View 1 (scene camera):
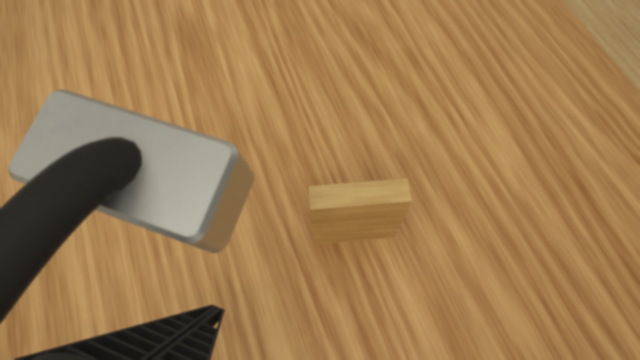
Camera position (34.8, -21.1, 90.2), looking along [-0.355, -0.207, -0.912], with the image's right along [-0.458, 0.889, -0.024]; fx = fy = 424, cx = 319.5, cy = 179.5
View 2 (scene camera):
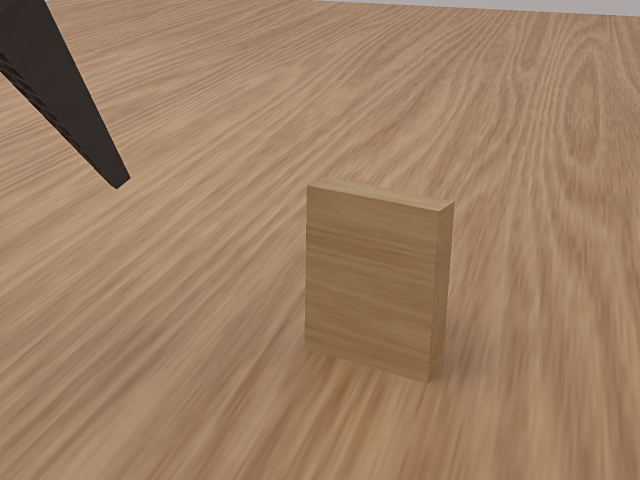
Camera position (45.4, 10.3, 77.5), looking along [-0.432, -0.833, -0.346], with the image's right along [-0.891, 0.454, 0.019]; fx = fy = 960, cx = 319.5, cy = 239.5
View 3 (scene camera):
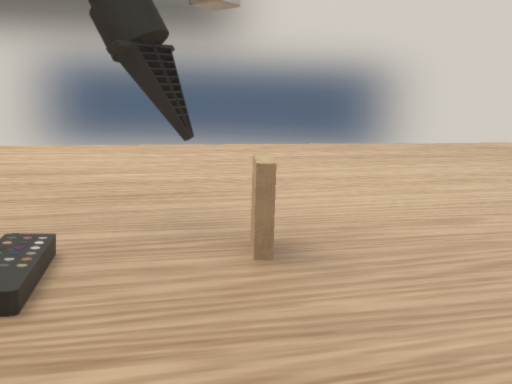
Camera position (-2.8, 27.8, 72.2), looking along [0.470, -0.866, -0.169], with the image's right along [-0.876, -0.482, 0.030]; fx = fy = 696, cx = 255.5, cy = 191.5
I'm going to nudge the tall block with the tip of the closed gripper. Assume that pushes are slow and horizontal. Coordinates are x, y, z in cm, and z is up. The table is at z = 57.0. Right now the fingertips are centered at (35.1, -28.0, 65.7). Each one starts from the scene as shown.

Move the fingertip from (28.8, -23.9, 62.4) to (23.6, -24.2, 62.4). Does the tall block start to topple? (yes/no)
yes

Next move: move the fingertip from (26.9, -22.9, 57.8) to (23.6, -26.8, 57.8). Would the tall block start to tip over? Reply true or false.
false

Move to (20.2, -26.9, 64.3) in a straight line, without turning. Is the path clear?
No

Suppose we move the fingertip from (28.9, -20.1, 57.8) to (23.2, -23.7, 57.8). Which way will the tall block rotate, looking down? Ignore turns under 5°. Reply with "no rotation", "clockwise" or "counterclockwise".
counterclockwise

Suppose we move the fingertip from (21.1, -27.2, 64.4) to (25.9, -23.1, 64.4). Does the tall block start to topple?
Yes.

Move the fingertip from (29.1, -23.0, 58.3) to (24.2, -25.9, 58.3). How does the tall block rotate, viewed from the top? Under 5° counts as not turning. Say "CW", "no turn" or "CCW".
CW

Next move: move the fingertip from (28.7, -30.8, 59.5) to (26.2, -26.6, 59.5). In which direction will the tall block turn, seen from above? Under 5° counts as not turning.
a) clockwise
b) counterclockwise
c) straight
c

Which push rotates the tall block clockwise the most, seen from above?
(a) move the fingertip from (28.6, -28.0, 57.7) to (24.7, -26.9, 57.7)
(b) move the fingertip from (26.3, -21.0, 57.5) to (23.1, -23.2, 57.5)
(a)
